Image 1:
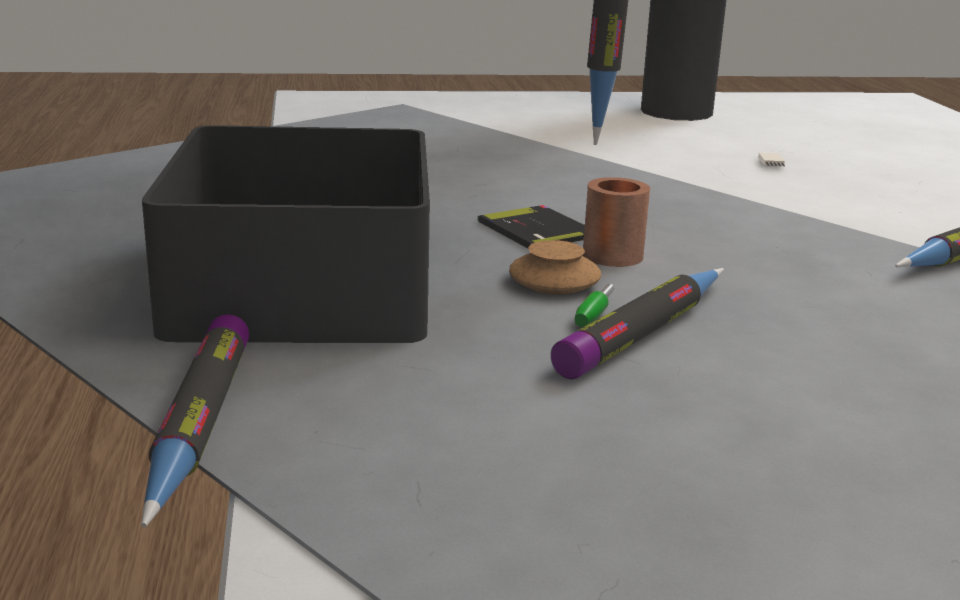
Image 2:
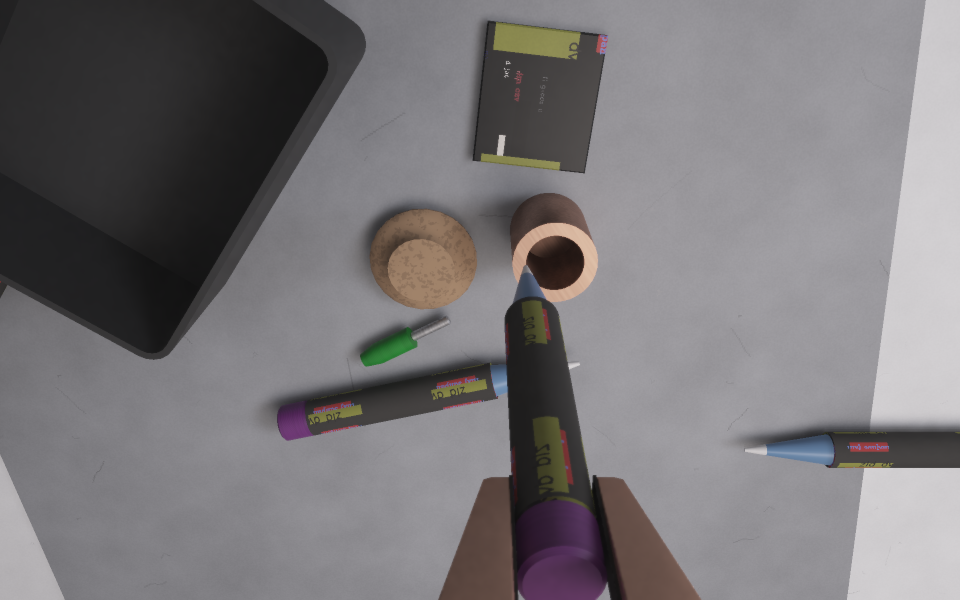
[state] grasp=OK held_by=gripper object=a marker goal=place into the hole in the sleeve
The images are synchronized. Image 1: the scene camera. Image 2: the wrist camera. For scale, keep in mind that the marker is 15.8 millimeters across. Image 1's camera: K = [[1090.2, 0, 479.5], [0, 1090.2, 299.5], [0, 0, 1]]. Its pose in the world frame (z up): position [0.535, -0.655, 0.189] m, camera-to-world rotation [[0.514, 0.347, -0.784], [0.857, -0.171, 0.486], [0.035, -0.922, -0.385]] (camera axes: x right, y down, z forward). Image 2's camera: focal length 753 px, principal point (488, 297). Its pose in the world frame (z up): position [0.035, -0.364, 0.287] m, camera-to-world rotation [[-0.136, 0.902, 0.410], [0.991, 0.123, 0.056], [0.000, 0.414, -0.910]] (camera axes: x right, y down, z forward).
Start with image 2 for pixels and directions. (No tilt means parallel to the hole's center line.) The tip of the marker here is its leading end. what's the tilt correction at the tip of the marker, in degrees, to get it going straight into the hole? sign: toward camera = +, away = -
-2°

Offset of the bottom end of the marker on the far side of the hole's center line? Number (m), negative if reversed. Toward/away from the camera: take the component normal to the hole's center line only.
-0.0089

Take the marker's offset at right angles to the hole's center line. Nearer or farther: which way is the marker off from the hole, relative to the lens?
Nearer

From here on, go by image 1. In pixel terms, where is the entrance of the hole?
(618, 186)

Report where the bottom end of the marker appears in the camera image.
(595, 144)

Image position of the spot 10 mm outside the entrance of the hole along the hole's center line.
(620, 166)

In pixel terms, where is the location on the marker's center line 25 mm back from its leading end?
(600, 93)

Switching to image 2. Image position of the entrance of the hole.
(555, 263)

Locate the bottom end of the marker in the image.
(525, 267)

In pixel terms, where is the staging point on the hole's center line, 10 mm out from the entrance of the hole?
(557, 274)

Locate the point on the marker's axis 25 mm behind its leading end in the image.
(529, 301)

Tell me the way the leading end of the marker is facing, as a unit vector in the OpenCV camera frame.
[0.00, -0.45, 0.89]

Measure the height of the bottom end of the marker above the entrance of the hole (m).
0.0208

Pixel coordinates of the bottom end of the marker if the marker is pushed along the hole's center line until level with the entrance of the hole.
(523, 245)

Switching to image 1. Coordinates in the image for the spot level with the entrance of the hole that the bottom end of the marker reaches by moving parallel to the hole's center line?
(592, 186)

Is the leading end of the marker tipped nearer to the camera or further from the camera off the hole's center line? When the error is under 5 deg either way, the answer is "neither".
neither

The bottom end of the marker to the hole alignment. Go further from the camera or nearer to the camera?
further

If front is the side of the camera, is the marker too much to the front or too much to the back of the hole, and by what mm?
Too much to the front, 3.6 mm.
